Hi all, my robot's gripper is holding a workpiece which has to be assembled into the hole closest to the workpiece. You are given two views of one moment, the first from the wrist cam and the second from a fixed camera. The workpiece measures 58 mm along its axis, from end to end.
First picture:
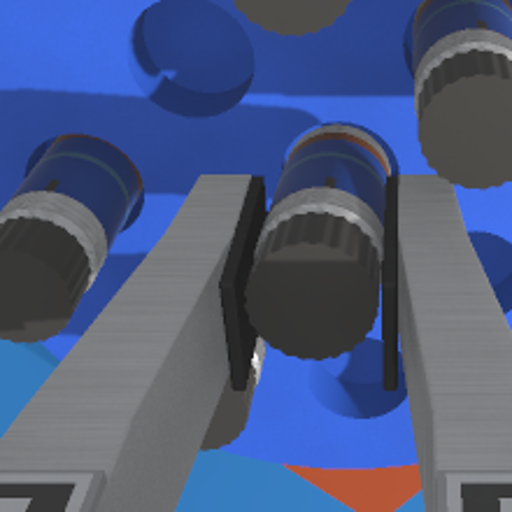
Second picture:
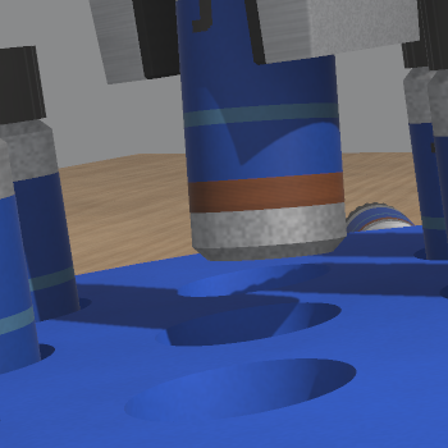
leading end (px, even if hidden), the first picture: (338, 171)
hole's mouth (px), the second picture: (248, 323)
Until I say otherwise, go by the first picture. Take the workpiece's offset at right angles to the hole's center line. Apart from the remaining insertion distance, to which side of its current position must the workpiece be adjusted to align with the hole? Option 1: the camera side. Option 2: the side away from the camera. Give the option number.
2
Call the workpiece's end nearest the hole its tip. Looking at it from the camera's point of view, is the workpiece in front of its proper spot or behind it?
front
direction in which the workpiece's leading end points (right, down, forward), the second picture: [0.07, 1.00, 0.00]
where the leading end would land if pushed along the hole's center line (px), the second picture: (279, 314)
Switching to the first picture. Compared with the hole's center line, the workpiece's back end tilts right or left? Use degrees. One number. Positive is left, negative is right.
1
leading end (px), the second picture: (270, 255)
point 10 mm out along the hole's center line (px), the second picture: (238, 253)
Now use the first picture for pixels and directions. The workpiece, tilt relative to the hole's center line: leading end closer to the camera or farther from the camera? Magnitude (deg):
6° farther
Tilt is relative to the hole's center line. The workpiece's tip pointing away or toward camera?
away
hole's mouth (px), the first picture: (340, 176)
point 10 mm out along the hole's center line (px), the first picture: (337, 197)
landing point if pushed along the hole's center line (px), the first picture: (341, 154)
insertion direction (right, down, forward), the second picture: [0.13, 0.99, 0.08]
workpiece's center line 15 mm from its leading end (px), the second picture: (263, 150)
